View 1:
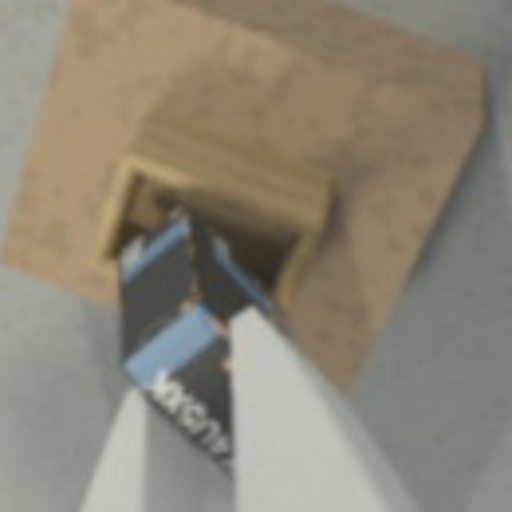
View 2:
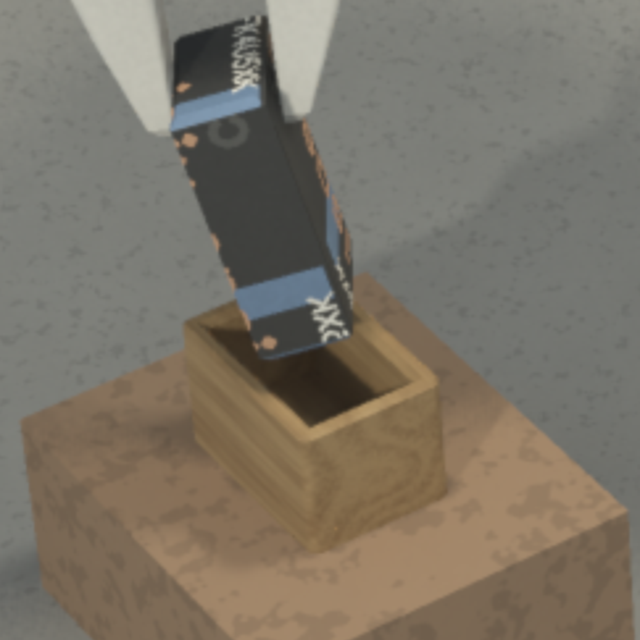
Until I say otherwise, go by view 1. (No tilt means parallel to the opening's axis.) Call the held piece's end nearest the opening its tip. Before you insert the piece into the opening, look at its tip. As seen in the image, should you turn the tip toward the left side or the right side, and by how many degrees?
The right side, 11 degrees

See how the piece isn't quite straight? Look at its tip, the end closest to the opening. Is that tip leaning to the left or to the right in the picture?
Left

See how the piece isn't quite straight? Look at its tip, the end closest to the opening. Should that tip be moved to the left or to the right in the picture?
Right

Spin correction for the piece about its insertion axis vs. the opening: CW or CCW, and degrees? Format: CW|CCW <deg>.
CCW 30

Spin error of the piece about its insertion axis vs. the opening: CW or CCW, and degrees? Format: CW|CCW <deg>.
CW 30

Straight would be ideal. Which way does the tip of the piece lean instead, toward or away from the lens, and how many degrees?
Away from the lens, 9°

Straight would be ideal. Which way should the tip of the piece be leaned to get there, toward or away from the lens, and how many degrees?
Toward the lens, 9°

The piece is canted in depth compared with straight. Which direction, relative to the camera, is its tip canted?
Away from the camera

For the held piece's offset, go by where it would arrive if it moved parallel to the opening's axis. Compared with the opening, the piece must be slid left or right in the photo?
Left

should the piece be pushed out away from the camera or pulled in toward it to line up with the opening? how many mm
pulled in toward the camera, 1.2 mm

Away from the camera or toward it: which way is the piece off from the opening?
away
